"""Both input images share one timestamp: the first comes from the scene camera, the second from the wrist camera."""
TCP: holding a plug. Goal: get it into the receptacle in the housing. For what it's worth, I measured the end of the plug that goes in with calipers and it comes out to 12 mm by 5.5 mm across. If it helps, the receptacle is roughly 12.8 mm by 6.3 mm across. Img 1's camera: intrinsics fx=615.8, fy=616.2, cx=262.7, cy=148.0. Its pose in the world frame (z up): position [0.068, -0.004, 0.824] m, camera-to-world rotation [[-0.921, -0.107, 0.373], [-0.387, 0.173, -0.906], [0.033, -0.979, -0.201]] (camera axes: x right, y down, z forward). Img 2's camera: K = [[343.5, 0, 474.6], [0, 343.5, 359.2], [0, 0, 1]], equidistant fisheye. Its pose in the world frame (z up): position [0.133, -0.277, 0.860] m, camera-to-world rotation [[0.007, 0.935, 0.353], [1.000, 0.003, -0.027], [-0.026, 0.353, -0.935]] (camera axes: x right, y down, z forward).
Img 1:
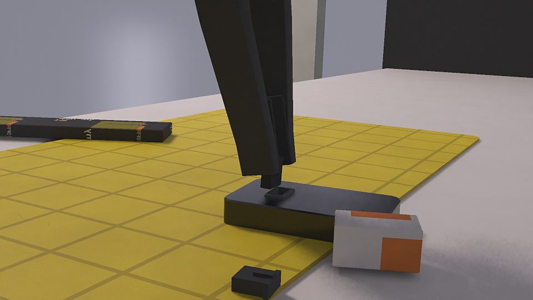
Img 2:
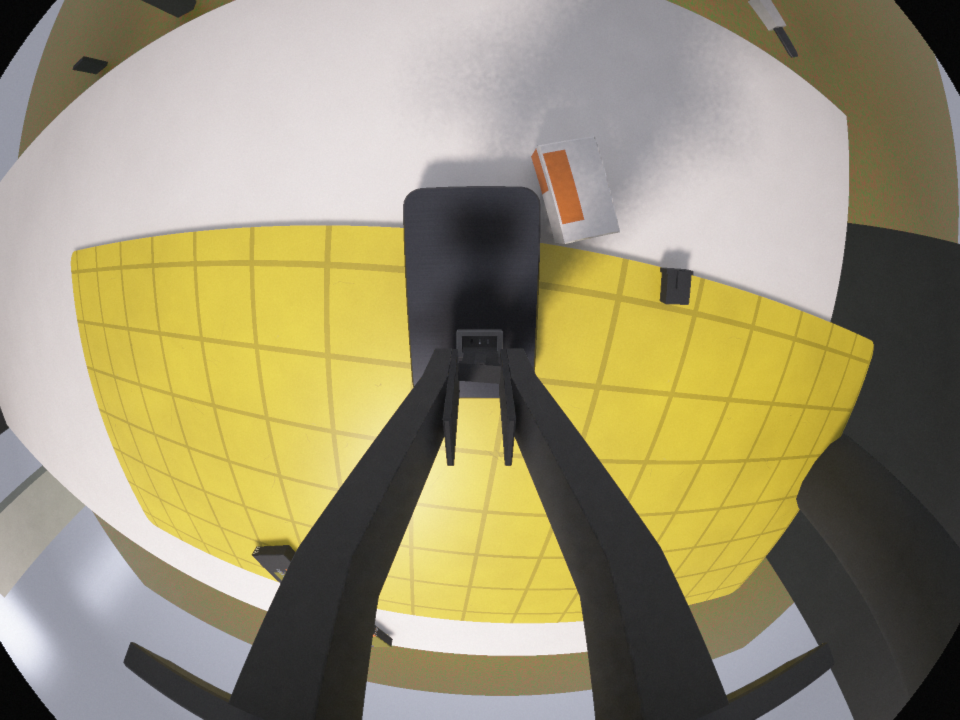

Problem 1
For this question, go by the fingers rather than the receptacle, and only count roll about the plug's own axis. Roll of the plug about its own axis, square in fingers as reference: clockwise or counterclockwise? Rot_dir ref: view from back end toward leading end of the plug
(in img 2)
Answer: clockwise
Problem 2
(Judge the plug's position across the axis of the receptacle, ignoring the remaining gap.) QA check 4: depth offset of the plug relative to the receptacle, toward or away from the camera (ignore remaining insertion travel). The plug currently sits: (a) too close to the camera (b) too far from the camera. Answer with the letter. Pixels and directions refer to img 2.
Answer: b
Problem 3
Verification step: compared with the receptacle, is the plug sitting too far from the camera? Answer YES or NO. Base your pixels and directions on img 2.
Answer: YES
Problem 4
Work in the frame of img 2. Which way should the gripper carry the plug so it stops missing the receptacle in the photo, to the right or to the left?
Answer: It should carry it to the left.
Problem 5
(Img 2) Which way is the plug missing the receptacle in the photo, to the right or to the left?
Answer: It's missing it to the right.
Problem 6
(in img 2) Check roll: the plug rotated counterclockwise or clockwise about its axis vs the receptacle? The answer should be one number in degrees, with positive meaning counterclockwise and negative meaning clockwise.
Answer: -4
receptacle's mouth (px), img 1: (280, 191)
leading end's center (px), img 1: (270, 186)
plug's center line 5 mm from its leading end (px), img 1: (271, 176)
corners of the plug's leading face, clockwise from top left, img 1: (260, 187), (271, 183), (280, 185), (270, 189)
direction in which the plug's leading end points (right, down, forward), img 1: [-0.07, 0.98, 0.19]
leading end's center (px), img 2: (480, 359)
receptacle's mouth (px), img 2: (479, 344)
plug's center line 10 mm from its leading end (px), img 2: (479, 368)
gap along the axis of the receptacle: 2 mm
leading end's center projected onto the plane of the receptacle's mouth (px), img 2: (480, 357)
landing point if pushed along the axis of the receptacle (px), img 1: (270, 190)
